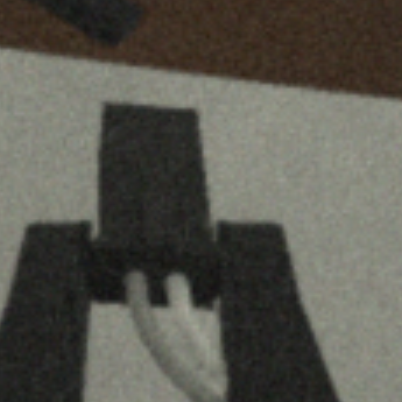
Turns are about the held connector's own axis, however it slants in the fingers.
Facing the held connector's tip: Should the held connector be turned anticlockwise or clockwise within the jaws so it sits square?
Clockwise
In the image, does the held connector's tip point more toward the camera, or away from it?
Away
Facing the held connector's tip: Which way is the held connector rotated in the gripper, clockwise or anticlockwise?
Anticlockwise
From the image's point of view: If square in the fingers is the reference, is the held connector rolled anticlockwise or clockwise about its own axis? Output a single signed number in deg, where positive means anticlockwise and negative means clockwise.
-6
